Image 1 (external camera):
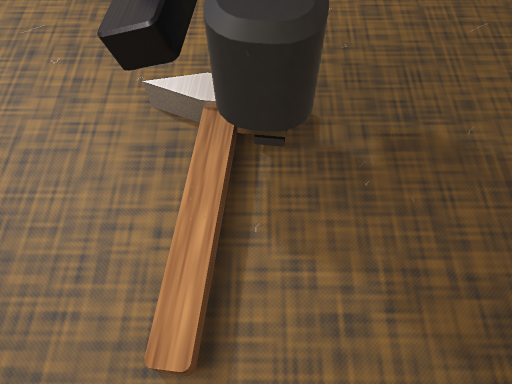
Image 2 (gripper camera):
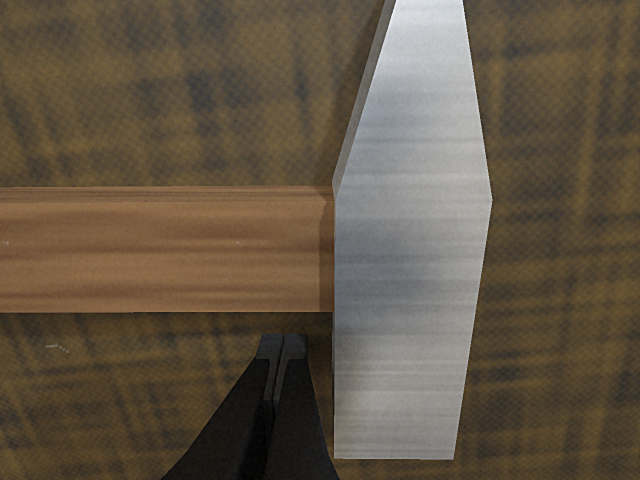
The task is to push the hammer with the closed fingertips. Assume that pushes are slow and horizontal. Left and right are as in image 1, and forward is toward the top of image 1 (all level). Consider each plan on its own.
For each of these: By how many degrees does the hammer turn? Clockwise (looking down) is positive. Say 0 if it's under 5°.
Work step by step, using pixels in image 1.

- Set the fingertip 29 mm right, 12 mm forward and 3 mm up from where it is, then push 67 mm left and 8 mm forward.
Center of mass: (226, 111)
Path: (313, 121) to (213, 113)
The line of the push goes through the center of mass.
That leaves almost no lever to turn it.
Answer: 0

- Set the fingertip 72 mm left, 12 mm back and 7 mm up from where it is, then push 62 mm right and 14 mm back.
Center of mass: (226, 111)
Path: (155, 148) to (253, 165)
Looking along the push, its line passes 39 mm right of the center of mass.
Pushing on the right turns it counterclockwise.
Answer: -45
